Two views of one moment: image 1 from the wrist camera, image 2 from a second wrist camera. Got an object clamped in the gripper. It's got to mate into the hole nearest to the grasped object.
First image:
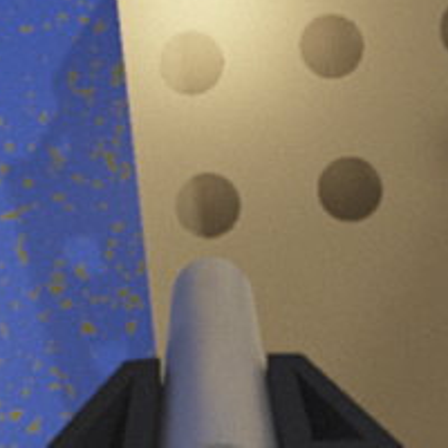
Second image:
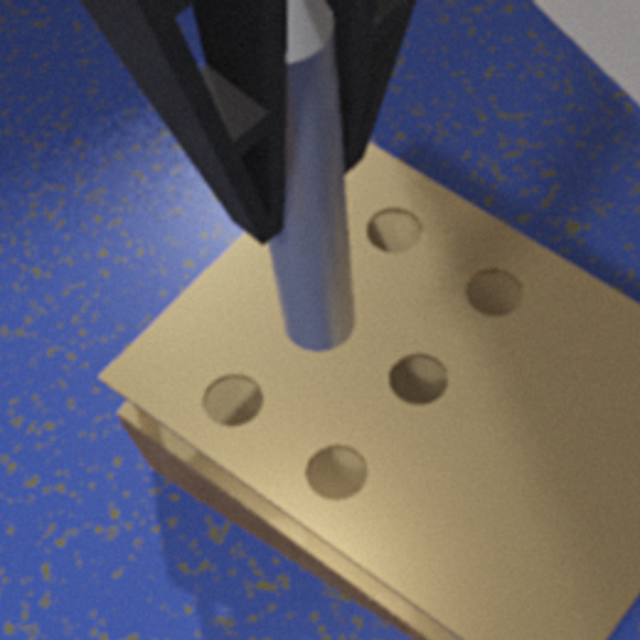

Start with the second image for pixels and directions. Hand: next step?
It's lined up and straight, so push it straight in.
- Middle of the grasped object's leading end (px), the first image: (211, 299)
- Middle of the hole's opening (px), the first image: (208, 205)
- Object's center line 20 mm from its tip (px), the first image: (213, 348)
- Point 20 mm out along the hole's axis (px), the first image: (209, 229)
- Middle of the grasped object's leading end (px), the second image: (319, 320)
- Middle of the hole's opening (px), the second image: (336, 472)
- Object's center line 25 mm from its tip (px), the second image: (306, 224)
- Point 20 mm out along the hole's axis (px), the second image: (331, 431)
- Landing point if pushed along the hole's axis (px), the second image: (337, 472)
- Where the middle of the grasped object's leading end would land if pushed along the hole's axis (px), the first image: (208, 206)
